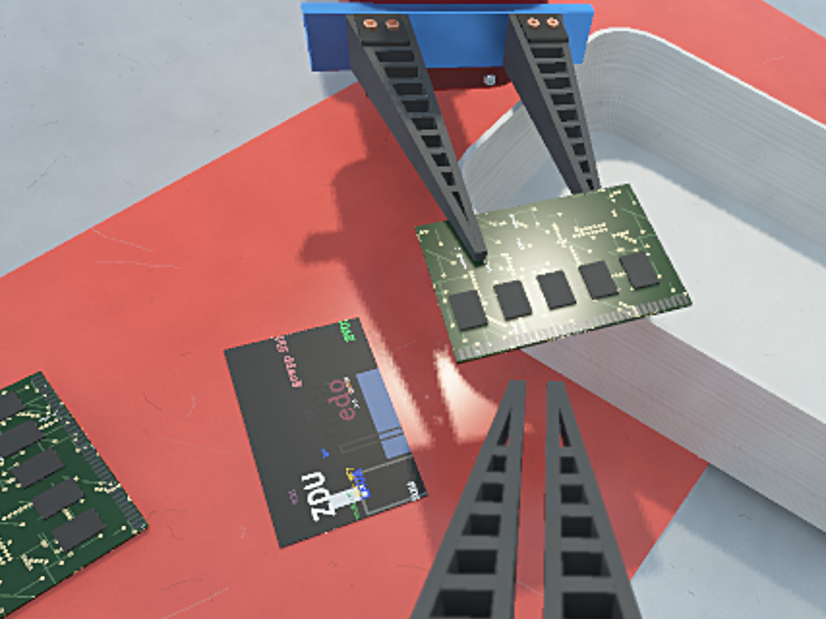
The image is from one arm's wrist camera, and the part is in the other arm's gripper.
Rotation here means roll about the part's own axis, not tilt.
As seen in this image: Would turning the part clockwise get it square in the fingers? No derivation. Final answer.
Yes
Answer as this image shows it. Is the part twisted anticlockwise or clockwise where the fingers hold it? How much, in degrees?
Anticlockwise, 7 deg
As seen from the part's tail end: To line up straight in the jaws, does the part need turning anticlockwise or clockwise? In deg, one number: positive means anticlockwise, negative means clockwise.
+7
